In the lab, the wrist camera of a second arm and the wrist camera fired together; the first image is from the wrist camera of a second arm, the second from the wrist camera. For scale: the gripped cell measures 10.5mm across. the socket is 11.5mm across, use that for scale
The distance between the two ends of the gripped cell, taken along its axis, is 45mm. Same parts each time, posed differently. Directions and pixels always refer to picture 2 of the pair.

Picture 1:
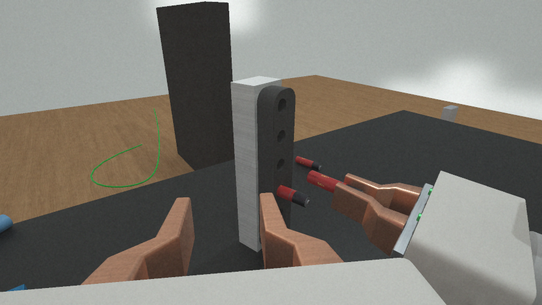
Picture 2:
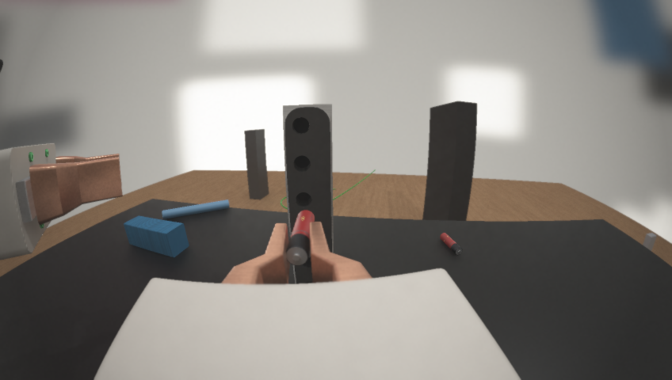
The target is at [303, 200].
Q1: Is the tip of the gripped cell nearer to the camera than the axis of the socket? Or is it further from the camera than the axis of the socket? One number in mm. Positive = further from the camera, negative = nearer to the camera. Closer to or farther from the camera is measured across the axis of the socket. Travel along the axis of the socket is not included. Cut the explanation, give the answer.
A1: 2

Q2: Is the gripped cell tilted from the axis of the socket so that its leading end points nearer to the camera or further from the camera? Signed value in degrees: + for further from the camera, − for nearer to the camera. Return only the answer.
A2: 0

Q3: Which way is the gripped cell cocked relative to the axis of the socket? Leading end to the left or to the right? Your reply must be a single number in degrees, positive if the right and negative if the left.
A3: 5

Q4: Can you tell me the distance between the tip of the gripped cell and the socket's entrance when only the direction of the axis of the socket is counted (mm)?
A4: 28 mm

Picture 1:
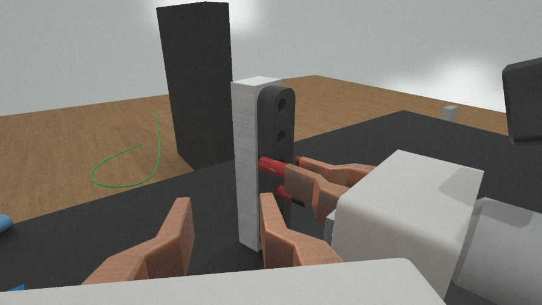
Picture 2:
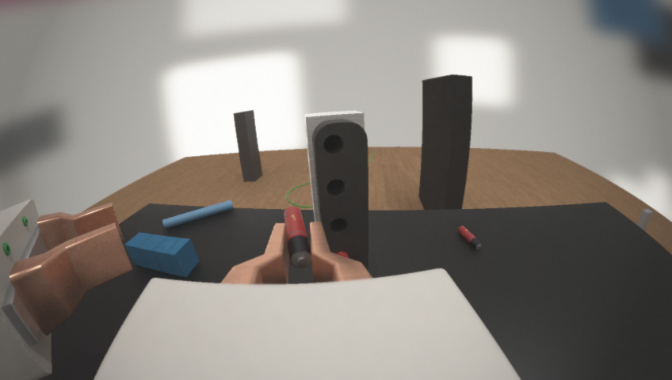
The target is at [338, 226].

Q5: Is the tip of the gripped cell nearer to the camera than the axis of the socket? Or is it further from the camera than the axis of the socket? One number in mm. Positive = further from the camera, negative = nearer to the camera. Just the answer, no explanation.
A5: -15

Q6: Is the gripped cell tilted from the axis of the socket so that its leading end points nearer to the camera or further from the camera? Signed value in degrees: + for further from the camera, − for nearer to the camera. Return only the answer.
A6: -2

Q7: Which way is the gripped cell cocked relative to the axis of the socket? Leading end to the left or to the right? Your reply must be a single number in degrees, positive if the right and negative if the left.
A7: -5

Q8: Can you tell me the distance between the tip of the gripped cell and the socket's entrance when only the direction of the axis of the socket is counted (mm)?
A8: 1 mm

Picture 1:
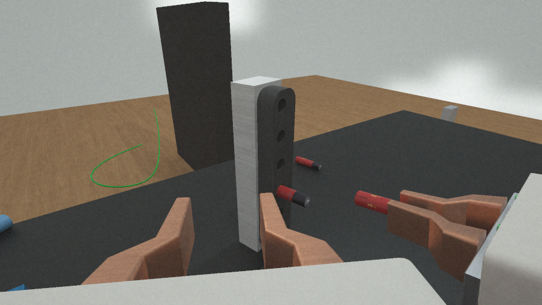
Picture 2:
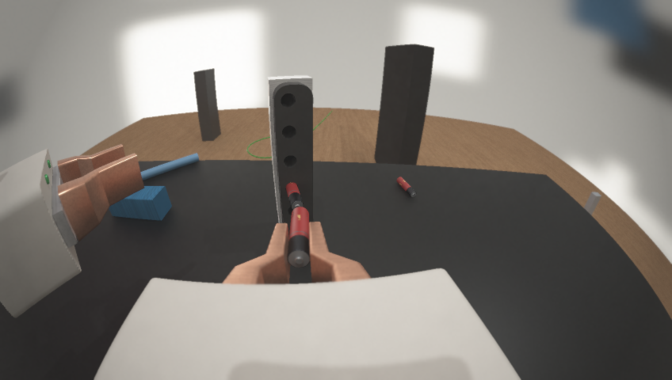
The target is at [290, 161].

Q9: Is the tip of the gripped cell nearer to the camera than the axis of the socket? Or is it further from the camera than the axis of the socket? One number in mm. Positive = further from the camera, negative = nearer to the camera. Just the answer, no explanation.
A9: 1

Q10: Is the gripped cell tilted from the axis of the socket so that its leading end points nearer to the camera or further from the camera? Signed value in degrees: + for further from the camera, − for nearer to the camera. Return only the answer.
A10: 13

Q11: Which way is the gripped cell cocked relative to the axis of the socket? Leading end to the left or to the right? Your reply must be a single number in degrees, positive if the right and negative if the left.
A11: 9

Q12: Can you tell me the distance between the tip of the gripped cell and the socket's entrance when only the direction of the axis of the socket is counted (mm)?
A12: 71 mm

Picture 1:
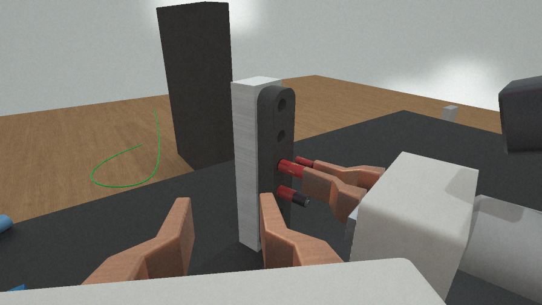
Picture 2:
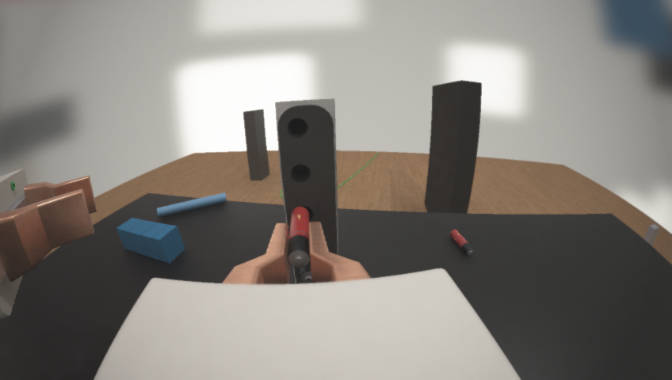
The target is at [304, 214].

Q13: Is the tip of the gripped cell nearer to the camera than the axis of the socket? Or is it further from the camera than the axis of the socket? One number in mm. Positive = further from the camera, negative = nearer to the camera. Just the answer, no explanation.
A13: -1

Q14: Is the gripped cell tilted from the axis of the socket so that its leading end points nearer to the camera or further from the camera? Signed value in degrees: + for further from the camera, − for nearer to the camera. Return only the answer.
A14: 0

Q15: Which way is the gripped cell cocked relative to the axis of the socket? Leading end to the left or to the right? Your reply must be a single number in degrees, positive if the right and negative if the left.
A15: 0

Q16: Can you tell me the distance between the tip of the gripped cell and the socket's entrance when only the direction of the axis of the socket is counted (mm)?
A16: 2 mm

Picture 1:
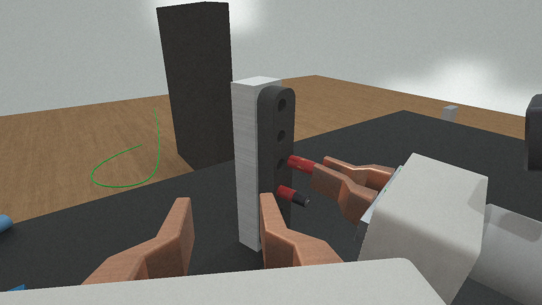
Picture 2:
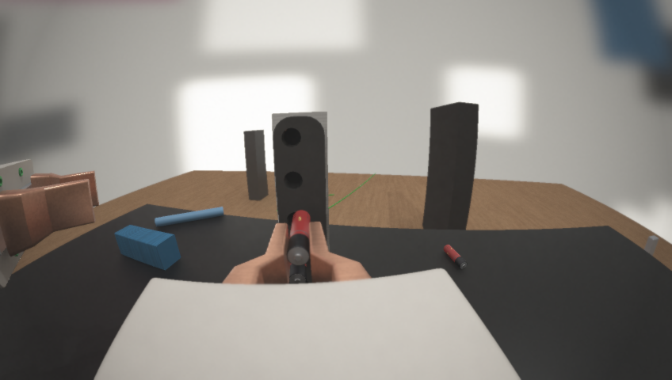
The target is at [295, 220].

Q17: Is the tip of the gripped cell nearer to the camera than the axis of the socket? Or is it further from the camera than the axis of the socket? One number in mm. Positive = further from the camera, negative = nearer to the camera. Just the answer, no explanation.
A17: -5

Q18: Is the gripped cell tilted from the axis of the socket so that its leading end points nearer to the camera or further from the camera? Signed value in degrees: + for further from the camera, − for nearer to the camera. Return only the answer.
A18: 0

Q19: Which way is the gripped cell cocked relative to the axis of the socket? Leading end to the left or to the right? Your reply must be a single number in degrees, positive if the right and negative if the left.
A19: 1

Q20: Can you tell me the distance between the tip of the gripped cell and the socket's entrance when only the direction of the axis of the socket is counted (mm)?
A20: 7 mm
